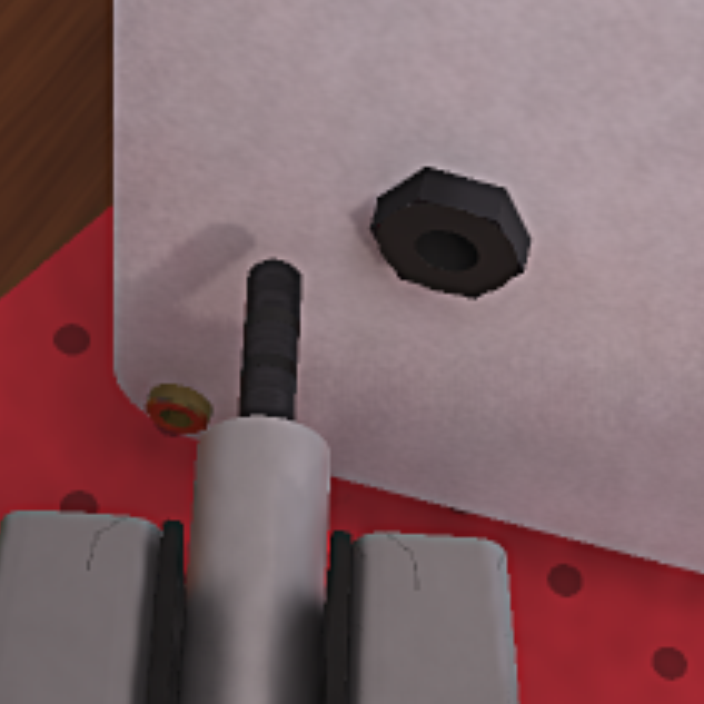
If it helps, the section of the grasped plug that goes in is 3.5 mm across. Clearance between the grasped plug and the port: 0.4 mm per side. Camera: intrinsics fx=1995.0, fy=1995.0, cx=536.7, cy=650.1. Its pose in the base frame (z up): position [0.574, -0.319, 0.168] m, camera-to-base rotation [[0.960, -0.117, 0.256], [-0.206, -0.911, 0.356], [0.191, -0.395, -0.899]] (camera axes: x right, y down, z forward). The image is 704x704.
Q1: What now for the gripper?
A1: Tilt the grasped plug's rear end 10° left and 4° to the far side, pivoting on its tip. Shift the grasped plug 10.3 mm right and 3.1 mm to the near side. Then guide it straight in.
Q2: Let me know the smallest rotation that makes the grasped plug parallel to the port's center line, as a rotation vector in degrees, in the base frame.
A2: [3, -1, -11]
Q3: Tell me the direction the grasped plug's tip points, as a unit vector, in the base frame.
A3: [0.21, 0.98, -0.06]
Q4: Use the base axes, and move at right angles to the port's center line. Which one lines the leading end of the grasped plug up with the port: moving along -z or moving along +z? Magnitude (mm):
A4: 2.7 mm +z
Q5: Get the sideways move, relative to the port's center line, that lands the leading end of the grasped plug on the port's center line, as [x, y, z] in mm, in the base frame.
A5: [9.6, -4.0, 2.7]
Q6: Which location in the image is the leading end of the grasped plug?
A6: [275, 271]
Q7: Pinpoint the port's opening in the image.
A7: [447, 250]
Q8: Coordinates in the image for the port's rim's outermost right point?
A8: [478, 260]
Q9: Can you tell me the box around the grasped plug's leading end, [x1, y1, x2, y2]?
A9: [256, 259, 294, 282]
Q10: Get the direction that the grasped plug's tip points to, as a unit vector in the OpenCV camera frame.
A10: [-0.01, -0.89, 0.46]
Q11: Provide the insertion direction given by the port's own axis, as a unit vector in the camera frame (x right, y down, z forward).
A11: [0.18, -0.89, 0.43]
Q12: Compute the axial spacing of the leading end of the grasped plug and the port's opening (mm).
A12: 3.2
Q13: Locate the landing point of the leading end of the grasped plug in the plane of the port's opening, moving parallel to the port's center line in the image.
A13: [287, 231]
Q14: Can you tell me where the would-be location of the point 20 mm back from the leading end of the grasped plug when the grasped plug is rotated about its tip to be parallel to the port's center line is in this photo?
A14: [196, 536]
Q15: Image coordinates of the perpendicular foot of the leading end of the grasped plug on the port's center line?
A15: [437, 290]
